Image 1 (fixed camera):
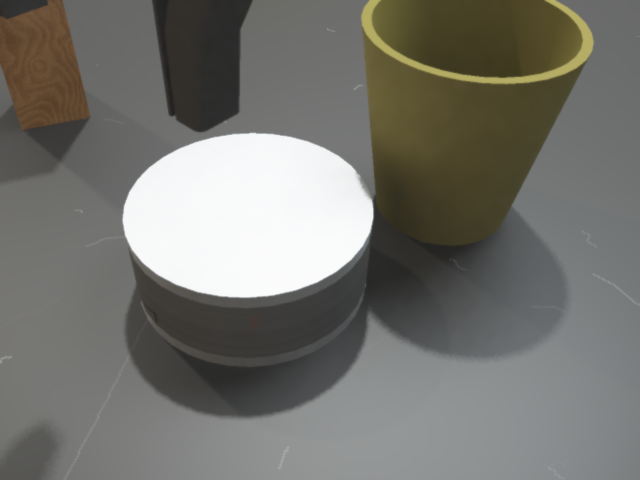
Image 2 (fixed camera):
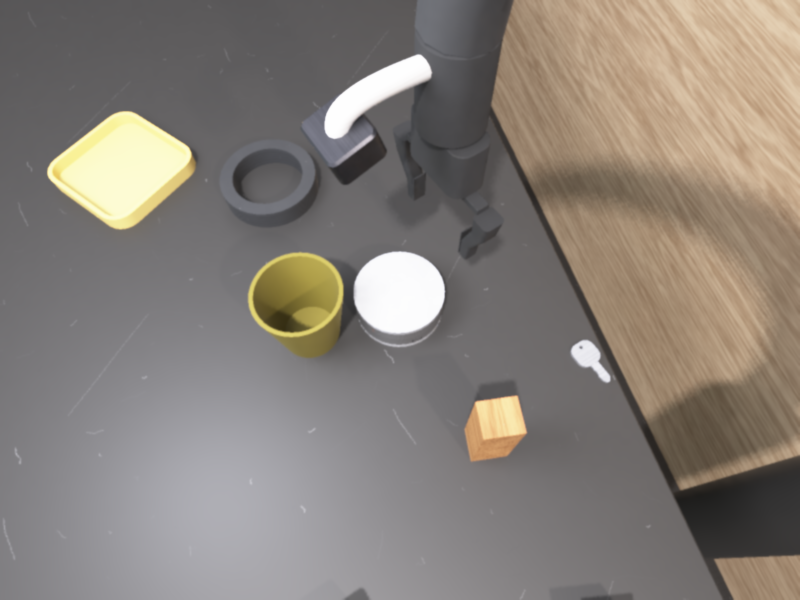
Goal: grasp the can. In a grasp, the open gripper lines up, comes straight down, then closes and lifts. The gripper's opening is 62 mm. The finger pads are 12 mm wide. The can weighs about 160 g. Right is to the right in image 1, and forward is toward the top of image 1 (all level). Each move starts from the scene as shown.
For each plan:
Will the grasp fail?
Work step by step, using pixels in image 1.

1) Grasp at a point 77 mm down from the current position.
Open fingertips: (90, 234) and (217, 334)
Their height above the table: 32 mm
Way in: clear.
The fingers overlap it by 3 mm from their tips.
They meet a corner or a slope.
That's too steep for friction to hold.
Answer: Yes.

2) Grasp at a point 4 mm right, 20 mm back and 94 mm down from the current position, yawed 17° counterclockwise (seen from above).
Open fingertips: (75, 332) and (246, 405)
Their height above the table: 15 mm
Way in: clear.
Between the pads: nothing. They close 11 mm to the side of it.
Answer: Yes.
